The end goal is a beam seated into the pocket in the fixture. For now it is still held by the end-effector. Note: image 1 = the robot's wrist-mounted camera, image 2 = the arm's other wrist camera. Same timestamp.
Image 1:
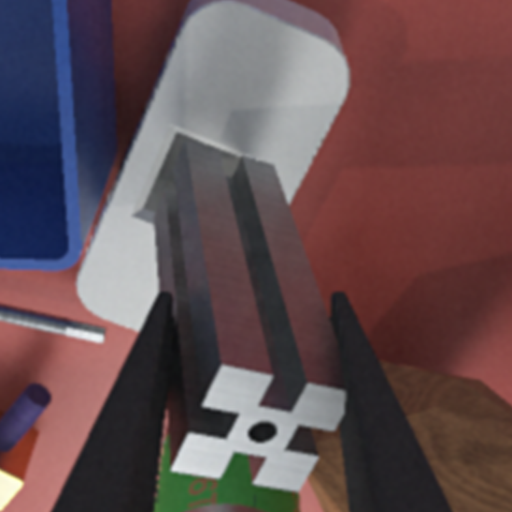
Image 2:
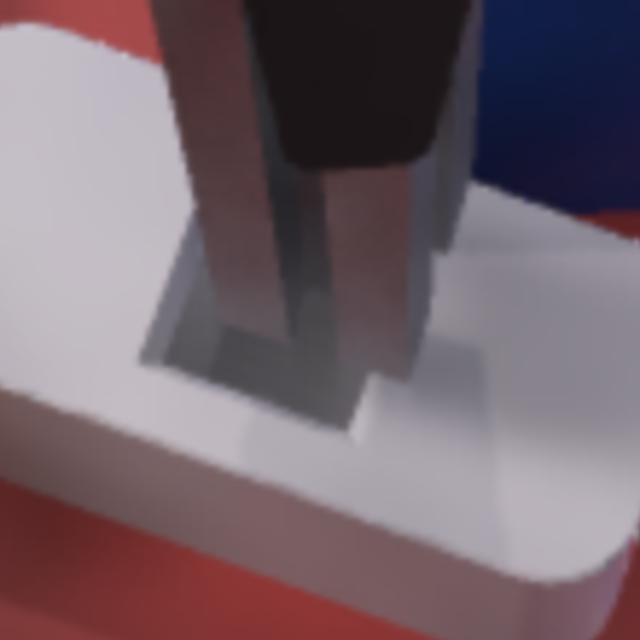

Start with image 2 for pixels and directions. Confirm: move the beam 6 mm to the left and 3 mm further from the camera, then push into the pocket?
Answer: Not yet. Tilt the beam's tail end 3 deg to the right and 8 deg further from the camera, pivoting on its tip. Roll it 2 deg clockwise, as seen from its tail end. Then make that move, and push it straight in.
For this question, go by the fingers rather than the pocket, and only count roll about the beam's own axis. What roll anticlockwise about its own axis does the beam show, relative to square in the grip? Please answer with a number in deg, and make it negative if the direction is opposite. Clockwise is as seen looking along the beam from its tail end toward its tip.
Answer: -22
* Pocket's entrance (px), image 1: (201, 191)
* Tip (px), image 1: (213, 191)
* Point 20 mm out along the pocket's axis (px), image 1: (196, 236)
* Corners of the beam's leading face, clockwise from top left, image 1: (185, 138), (274, 164), (239, 240), (153, 217)
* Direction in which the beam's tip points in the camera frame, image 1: [-0.14, -0.46, 0.87]
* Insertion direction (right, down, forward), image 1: [0.00, -0.42, 0.91]
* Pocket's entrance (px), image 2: (288, 294)
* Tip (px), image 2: (345, 250)
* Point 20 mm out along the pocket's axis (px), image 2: (282, 156)
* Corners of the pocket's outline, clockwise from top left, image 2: (228, 165), (417, 235), (348, 422), (160, 353)
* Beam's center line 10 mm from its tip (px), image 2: (341, 194)
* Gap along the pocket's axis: 11 mm
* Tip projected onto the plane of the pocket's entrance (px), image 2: (344, 320)
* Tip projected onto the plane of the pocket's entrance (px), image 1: (215, 168)
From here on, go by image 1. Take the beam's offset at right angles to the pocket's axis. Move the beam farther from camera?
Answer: Yes
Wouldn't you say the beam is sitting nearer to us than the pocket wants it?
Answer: Yes
